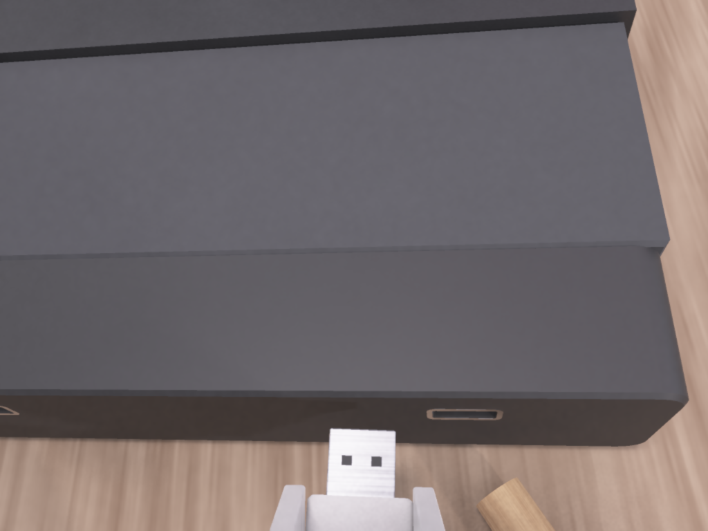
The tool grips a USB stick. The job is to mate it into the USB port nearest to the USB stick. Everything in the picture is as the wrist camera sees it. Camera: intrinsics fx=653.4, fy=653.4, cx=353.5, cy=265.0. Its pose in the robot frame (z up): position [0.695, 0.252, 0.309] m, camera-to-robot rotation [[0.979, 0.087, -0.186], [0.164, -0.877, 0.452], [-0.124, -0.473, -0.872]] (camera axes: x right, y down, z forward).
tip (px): [362, 432]
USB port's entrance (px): [464, 414]
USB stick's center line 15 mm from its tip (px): [359, 518]
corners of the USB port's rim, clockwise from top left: [432, 410], [497, 411], [496, 418], [432, 417]
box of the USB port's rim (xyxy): [432, 410, 497, 418]
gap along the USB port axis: 6.5 mm
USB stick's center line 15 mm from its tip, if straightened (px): [359, 518]
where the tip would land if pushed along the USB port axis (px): [364, 397]
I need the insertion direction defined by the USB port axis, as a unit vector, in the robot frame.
[-0.12, 0.99, 0.00]
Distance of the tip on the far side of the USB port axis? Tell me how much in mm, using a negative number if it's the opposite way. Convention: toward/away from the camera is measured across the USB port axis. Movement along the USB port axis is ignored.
-10.0
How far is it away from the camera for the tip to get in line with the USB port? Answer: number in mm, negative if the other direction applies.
10.0
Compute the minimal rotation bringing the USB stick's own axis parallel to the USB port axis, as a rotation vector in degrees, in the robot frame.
[0, 0, 0]
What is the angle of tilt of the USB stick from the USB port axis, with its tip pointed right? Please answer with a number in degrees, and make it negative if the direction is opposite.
-0.2
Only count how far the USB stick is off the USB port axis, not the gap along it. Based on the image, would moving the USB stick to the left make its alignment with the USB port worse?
Yes
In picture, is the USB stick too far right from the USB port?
No
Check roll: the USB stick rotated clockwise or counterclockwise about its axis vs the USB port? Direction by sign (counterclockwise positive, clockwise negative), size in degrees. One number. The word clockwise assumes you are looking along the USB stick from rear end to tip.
-6.4
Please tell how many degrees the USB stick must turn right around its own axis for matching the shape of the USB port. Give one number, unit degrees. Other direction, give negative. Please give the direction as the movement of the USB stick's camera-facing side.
-6.4
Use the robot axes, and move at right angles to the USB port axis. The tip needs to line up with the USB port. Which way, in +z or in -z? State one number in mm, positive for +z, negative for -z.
-10.8
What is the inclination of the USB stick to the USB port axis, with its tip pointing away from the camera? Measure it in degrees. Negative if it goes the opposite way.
0.3
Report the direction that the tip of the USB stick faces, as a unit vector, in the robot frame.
[-0.12, 0.99, -0.01]
